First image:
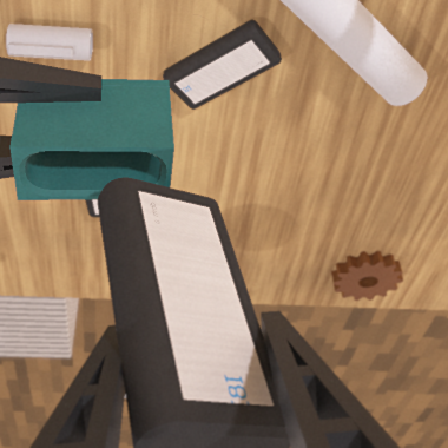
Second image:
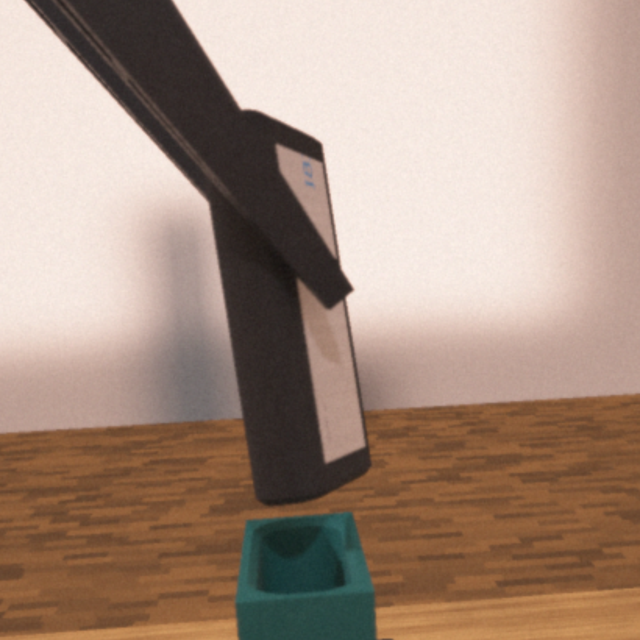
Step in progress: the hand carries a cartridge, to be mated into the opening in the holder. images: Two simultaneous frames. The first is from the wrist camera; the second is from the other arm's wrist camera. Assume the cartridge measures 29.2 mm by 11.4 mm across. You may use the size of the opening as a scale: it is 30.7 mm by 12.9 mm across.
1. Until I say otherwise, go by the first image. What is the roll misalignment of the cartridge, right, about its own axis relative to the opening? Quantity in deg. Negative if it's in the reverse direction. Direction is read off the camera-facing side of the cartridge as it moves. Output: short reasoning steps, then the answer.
Across its tip, its midline runs from (105, 189) to (208, 213)
Matched to the opening, that would run from (100, 207) to (215, 196)
So it's rolled about 24° right
Answer: 24
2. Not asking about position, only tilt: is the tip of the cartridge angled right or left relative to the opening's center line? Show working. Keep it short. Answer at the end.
Tip at (159, 201)
50 mm back along its center line: (209, 406)
If it were straight, that would be at (171, 422)
The difference has a component of 36.9 px right
At about 5.76 px/mm, that's 36.9 / 5.76 = 6.4 mm
Its back end leans asin(6.4 / 50) = 7° that way, so its tip points left
Answer: Left
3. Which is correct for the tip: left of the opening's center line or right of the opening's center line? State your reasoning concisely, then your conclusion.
Tip at (159, 201), opening at (94, 174)
Gap along the axis ≈ 5.3 mm
Pushed straight in, it lands at (158, 184)
Its miss has a component of 63.9 px right
Scale that way ≈ 4.36 px/mm
Offset = 63.9 / 4.36 = 14.7 mm
Answer: Right
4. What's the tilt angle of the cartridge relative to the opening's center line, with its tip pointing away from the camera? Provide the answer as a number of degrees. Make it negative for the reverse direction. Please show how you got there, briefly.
If it were straight, the cartridge would be seen about 50° from end-on
It's seen about 46° from end-on
Its back end leans 50 - 46 = 4° toward the camera, so its tip points away from the camera
Answer: 4
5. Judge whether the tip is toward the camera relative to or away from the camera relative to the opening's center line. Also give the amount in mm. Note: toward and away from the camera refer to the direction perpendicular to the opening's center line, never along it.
3.9 mm away
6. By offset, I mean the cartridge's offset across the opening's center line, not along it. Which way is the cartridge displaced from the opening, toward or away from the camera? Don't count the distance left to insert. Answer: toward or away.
away
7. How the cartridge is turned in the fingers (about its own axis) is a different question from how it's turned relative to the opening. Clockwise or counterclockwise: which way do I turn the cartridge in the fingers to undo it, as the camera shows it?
counterclockwise
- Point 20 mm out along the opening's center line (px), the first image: (91, 246)
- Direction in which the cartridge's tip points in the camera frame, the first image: [-0.23, -0.62, 0.75]
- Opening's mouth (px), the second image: (301, 550)
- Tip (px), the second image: (318, 488)
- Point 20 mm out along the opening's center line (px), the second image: (292, 416)
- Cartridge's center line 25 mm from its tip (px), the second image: (294, 335)
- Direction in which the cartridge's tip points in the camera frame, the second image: [0.15, 0.99, 0.05]
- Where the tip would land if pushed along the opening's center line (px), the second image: (320, 519)
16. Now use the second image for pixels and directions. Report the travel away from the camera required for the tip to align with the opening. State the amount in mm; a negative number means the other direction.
-14.8
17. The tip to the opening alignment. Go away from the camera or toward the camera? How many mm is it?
14.8 mm toward
